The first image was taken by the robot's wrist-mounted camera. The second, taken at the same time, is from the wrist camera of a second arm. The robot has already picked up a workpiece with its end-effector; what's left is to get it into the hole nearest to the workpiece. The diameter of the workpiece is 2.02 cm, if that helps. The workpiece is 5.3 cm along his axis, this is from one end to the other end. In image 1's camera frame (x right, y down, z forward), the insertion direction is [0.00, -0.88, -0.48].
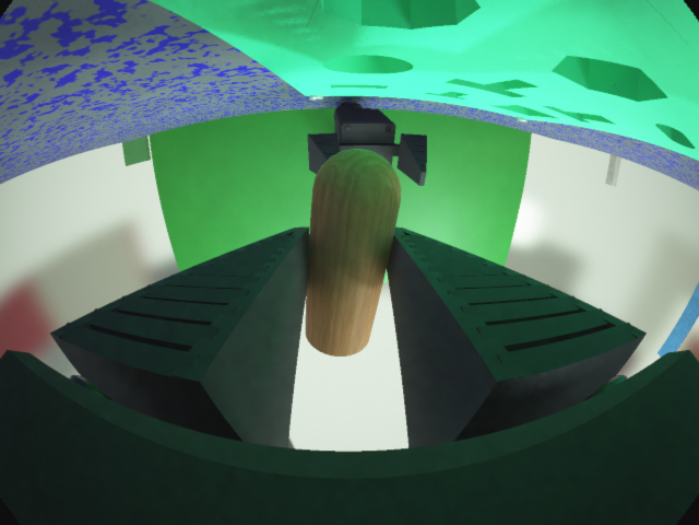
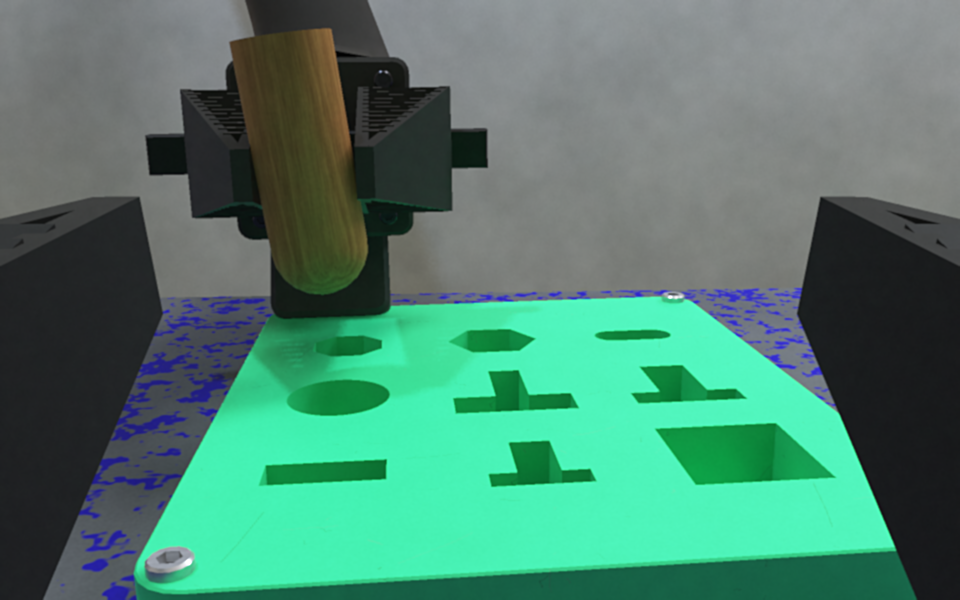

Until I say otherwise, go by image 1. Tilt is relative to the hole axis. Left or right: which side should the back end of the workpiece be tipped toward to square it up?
Right
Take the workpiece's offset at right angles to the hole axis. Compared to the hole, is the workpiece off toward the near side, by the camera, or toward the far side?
Toward the near side, 8.7 mm.
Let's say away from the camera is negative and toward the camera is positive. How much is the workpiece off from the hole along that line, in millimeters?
+8.7 mm
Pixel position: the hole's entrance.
(368, 65)
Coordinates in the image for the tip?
(362, 149)
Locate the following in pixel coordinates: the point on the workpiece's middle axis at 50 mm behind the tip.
(338, 324)
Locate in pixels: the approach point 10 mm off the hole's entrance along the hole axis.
(367, 104)
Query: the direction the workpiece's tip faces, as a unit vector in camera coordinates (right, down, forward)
[0.12, -0.87, -0.48]
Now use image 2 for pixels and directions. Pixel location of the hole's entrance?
(338, 396)
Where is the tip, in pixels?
(328, 291)
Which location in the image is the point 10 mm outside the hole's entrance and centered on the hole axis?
(336, 351)
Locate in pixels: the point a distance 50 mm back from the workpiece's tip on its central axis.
(283, 52)
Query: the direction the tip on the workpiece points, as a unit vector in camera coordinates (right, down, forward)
[0.13, 0.96, 0.26]
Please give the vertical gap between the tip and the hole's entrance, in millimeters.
20.9 mm
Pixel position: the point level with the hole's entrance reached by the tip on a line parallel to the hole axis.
(333, 383)
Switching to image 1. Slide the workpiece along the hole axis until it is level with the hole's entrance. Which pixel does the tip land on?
(363, 57)
